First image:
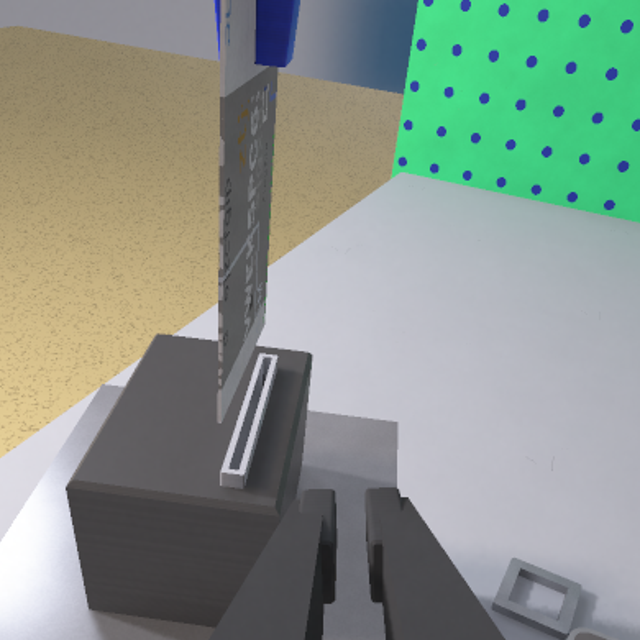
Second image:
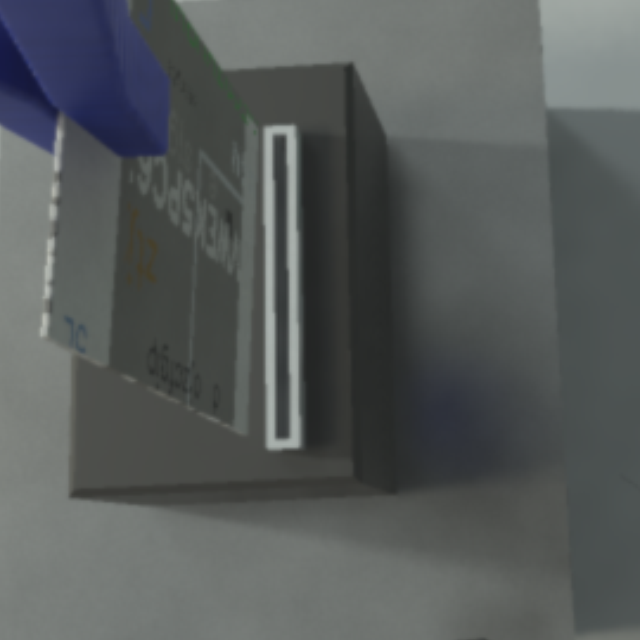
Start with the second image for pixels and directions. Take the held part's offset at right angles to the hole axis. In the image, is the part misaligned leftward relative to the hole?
Yes
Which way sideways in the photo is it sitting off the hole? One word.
left
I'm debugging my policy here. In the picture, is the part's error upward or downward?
Downward
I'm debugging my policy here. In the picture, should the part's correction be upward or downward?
Upward
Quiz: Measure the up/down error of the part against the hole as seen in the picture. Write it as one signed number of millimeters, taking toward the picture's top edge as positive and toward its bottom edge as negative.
-1 mm
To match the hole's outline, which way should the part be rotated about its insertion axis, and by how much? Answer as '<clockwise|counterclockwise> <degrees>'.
counterclockwise 2.0
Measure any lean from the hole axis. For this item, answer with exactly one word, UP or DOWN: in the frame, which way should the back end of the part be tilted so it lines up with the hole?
DOWN
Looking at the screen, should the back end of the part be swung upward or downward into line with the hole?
downward
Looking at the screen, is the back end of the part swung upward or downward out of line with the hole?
upward
